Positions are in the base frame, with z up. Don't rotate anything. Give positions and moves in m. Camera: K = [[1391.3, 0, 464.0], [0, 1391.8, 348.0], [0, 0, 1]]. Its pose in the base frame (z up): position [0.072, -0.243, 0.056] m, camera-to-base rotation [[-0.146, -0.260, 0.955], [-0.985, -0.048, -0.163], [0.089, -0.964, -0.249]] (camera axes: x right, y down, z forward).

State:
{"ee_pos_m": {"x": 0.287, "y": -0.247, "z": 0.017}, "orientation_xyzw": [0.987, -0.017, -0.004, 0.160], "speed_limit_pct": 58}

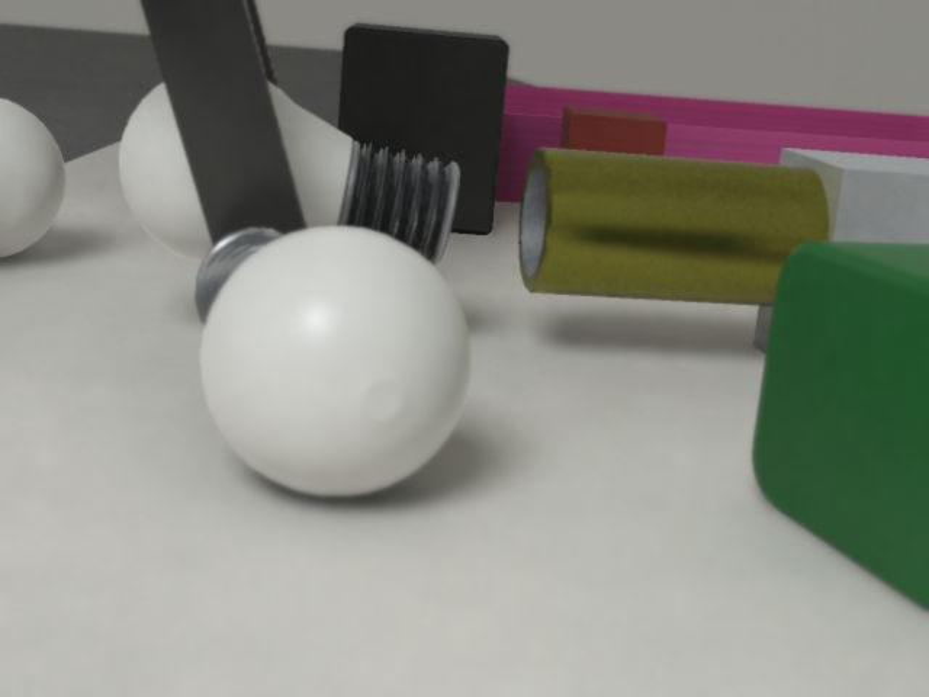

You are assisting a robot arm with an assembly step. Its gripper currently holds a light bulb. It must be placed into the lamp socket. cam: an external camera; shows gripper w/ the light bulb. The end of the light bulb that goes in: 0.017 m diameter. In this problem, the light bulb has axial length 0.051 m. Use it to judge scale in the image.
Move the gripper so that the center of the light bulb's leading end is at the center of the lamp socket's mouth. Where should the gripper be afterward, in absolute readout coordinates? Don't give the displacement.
{"x": 0.287, "y": -0.261, "z": 0.017}

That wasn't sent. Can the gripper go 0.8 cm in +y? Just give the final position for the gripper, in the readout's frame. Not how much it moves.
{"x": 0.287, "y": -0.239, "z": 0.017}

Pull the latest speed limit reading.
58%
